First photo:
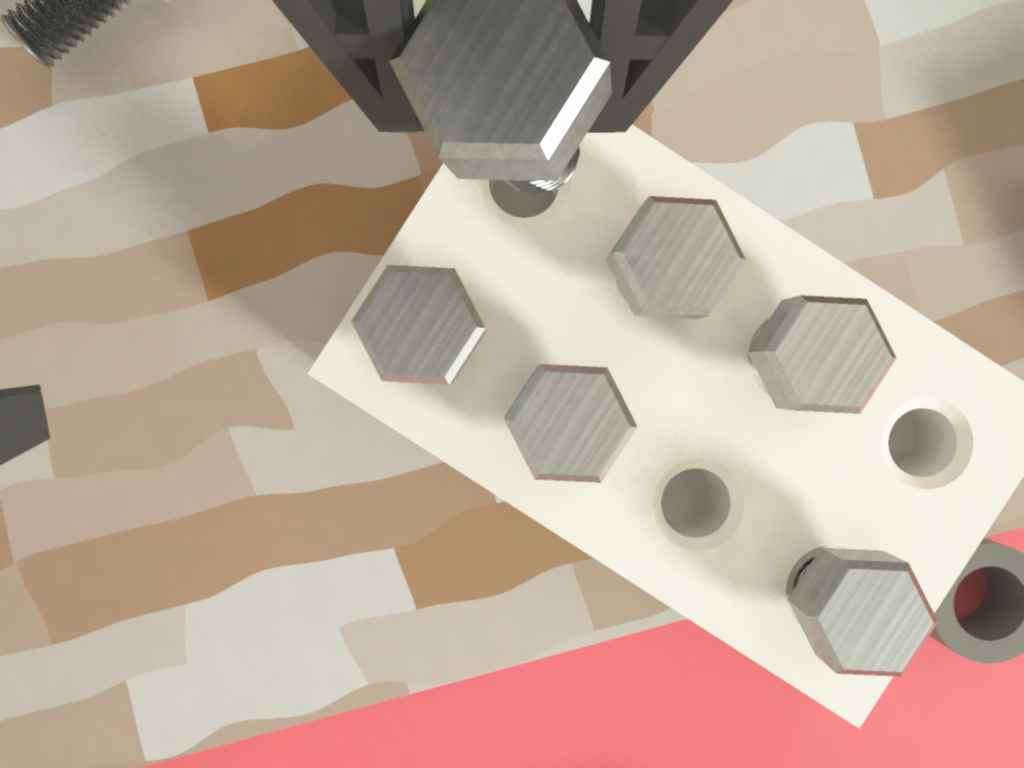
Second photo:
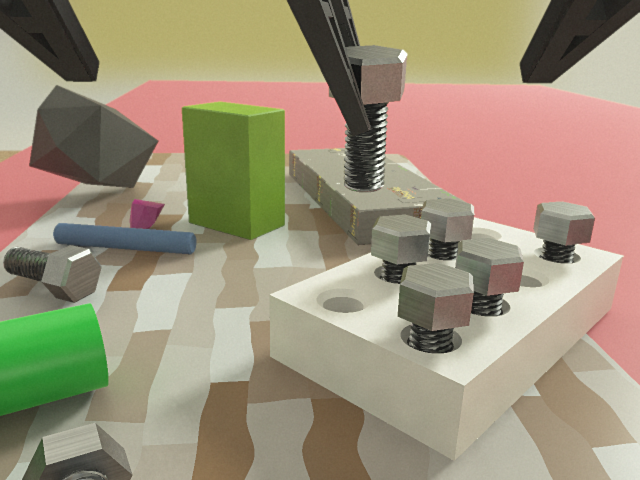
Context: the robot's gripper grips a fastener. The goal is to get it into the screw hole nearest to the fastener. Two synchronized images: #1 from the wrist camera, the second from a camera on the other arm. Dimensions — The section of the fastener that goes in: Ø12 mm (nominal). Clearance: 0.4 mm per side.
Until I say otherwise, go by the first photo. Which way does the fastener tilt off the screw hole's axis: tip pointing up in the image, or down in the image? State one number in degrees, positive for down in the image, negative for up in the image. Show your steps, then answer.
Tip at (537, 153)
30 mm back along its center line: (506, 81)
If it were straight, that would be at (549, 80)
The difference has a component of 0.1 px down in the image
At about 9.74 px/mm, that's 0.1 / 9.74 = 0.0 mm
Its rear end leans asin(0.0 / 30) = 0° that way
Final answer: 0

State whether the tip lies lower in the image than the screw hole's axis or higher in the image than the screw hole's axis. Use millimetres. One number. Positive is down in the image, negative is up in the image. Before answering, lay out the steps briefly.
Tip at (537, 153), screw hole at (524, 180)
Gap along the axis ≈ 37.2 mm
Pushed straight in, it lands at (529, 204)
Its miss has a component of 24.6 px down in the image
Scale that way ≈ 5.57 px/mm
Offset = 24.6 / 5.57 = 4.4 mm
Final answer: 4.4

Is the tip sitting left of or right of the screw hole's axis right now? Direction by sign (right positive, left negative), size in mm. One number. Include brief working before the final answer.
Tip at (537, 153), screw hole at (524, 180)
Gap along the axis ≈ 37.2 mm
Pushed straight in, it lands at (529, 204)
Its miss has a component of 4.9 px right
Scale that way ≈ 5.55 px/mm
Offset = 4.9 / 5.55 = 0.9 mm
Final answer: 0.9

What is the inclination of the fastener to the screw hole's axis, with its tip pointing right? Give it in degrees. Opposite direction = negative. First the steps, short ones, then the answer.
Tip at (537, 153)
30 mm back along its center line: (506, 81)
If it were straight, that would be at (549, 80)
The difference has a component of 42.7 px left
At about 9.68 px/mm, that's 42.7 / 9.68 = 4.4 mm
Its rear end leans asin(4.4 / 30) = 8° that way, so its tip points right
Final answer: 8

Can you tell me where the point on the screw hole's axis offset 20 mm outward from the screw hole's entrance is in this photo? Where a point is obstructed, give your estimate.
(527, 152)

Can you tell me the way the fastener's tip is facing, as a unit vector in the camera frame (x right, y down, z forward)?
[0.13, -0.02, 0.99]

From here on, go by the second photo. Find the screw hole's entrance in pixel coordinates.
(343, 300)

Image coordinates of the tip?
(363, 184)

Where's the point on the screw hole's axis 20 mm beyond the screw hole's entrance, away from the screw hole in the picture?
(345, 240)

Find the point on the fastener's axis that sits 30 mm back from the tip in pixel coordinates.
(367, 79)

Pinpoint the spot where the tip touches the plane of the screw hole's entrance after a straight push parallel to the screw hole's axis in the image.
(357, 300)

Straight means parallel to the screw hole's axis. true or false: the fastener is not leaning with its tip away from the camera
false

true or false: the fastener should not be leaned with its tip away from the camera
true
